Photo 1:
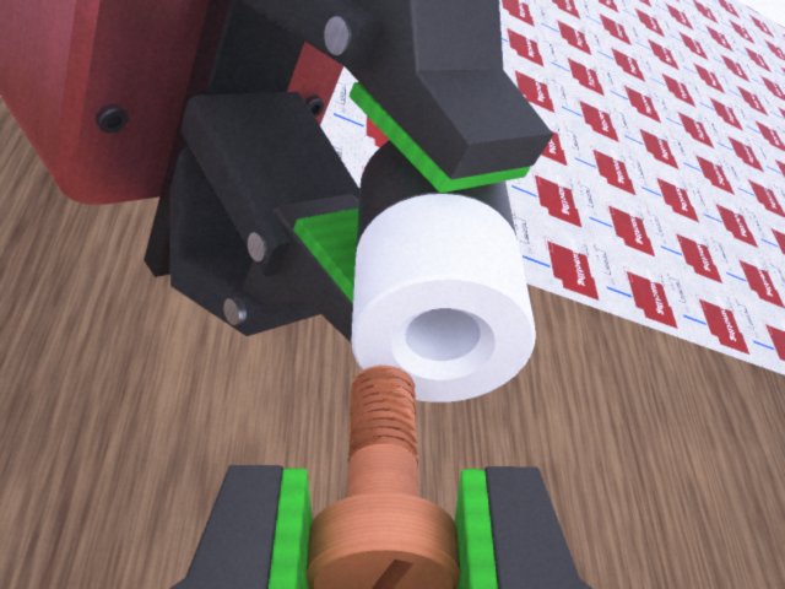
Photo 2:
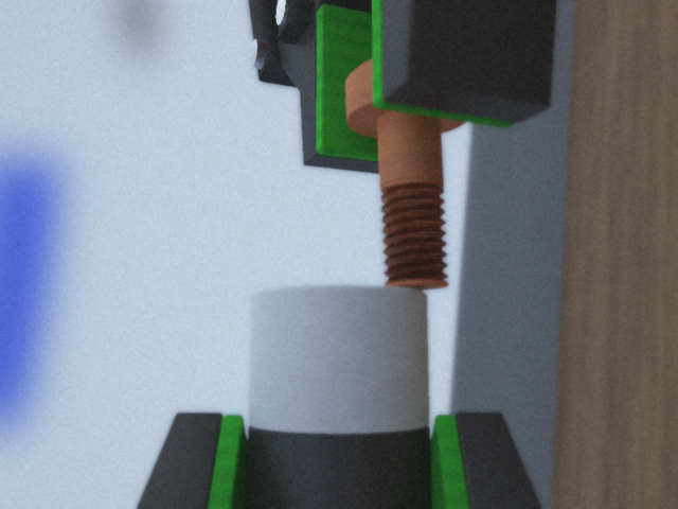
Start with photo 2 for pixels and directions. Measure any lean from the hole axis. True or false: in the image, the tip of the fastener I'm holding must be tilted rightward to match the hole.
False

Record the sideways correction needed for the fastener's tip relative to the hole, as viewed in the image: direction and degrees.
Left, 2°

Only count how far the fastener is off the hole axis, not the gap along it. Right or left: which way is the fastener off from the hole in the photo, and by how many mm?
Right, 9.3 mm

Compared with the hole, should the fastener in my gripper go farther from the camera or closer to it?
It should go farther from the camera.

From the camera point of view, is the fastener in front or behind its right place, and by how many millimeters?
In front, 3.4 mm

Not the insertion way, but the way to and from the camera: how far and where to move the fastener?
3.4 mm farther from the camera
